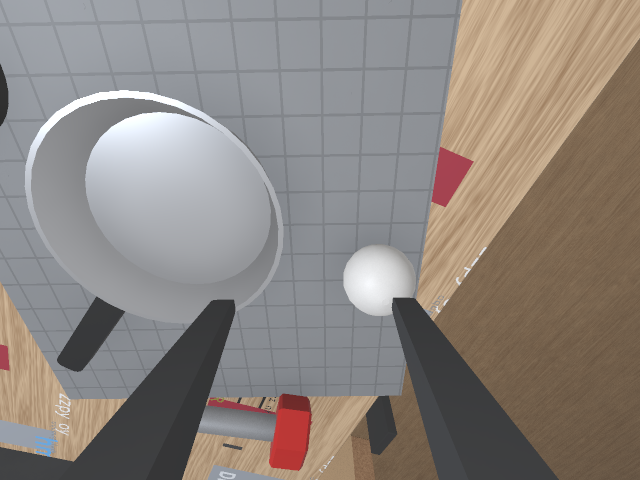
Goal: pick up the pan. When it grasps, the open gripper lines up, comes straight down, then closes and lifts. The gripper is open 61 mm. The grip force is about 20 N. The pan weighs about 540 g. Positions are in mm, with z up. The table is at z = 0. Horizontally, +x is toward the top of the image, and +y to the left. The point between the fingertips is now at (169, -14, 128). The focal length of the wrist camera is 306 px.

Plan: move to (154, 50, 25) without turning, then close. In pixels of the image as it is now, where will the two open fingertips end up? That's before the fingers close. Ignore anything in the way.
(182, 228) and (268, 227)

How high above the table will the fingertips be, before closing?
25 mm

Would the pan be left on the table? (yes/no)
yes

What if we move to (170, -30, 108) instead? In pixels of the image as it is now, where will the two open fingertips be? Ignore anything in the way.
(281, 275) and (418, 273)

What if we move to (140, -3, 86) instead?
(239, 298) and (350, 297)

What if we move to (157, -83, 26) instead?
(371, 225) and (458, 224)

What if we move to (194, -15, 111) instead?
(240, 228) and (393, 227)
